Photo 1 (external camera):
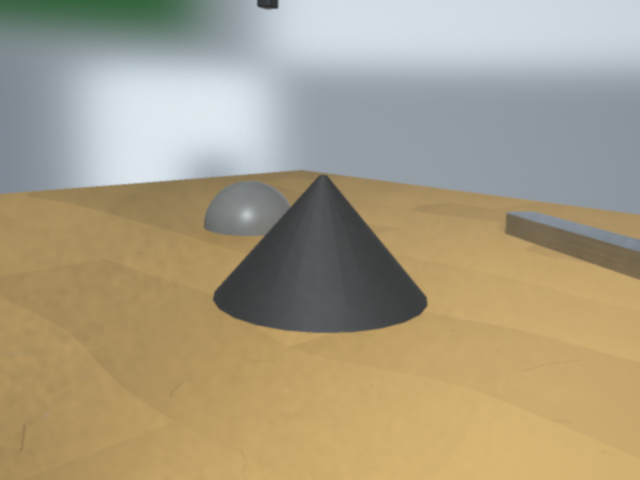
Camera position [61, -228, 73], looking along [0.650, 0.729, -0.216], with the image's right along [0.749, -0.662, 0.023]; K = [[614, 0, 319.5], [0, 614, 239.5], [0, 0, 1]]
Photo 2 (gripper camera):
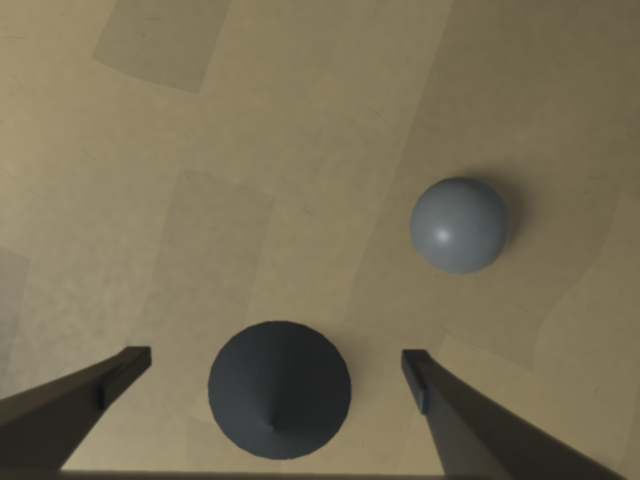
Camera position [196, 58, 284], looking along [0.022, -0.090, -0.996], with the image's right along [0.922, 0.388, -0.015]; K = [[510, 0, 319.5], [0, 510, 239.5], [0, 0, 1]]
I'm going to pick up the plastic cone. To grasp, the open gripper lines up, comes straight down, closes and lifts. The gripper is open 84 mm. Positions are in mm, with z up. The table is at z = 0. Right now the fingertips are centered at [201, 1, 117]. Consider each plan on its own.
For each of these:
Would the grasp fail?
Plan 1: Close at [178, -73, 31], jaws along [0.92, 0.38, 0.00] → Yes.
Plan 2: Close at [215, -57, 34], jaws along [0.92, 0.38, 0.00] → Yes.
